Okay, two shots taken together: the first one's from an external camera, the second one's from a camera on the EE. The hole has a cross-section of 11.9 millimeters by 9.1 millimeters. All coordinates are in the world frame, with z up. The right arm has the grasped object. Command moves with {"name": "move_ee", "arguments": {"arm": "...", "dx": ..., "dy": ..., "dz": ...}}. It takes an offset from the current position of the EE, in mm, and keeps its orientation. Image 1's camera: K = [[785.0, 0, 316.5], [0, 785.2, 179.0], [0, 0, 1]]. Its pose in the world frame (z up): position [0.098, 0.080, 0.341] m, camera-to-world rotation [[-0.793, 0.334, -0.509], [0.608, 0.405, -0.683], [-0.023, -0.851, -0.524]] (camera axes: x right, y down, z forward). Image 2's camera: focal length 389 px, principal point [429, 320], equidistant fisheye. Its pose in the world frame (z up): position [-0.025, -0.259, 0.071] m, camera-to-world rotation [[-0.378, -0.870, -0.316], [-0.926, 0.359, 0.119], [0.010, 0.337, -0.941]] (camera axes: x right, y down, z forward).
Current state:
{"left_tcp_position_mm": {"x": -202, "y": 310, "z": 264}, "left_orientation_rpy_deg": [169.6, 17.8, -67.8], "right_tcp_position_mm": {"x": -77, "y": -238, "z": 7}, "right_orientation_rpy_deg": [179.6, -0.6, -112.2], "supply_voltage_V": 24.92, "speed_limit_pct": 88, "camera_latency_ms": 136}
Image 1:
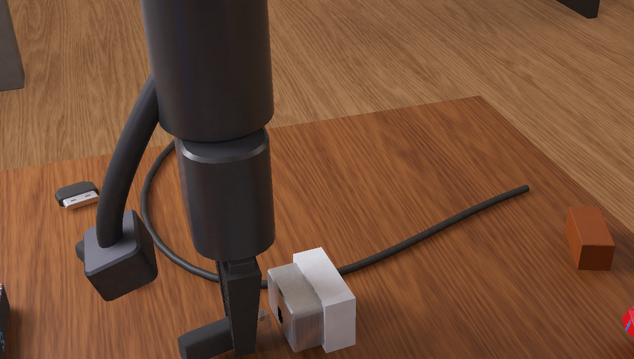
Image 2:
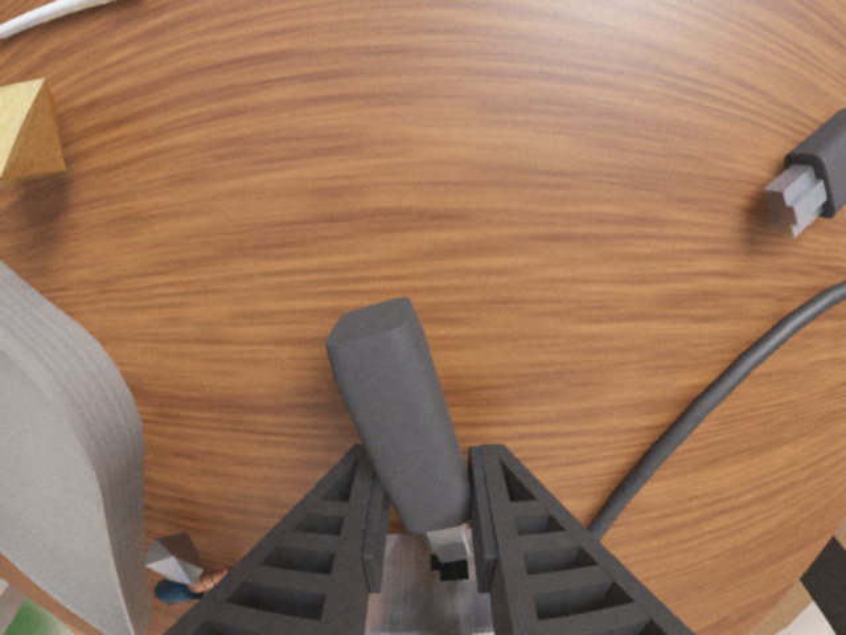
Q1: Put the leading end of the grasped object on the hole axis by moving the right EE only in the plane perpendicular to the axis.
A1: {"name": "move_ee", "arguments": {"arm": "right", "dx": 0, "dy": 1, "dz": 0}}
